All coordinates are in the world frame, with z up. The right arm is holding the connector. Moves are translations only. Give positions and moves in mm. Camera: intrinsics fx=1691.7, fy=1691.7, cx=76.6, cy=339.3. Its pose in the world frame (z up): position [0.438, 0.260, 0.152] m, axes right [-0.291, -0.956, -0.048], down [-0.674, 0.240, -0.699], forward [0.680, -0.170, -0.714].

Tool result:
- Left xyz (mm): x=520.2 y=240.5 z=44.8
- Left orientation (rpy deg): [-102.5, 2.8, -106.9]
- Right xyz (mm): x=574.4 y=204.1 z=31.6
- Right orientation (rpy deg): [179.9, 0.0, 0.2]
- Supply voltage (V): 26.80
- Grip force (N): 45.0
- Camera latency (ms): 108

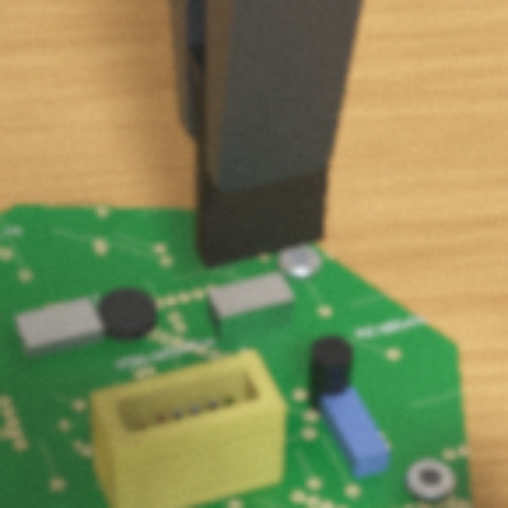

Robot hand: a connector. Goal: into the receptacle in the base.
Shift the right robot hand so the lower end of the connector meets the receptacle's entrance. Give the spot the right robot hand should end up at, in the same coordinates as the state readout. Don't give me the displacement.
x=554.7 y=220.1 z=30.8
